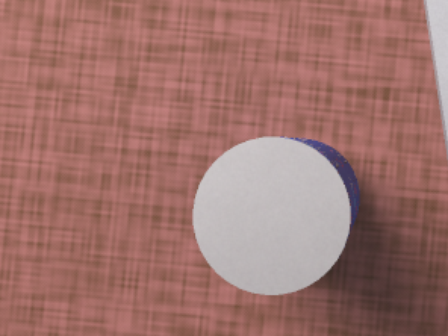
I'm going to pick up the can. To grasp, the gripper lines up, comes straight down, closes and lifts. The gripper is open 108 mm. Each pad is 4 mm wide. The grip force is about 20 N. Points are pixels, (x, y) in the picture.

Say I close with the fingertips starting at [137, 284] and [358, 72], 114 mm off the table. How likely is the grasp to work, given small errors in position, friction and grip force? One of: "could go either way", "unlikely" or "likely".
could go either way
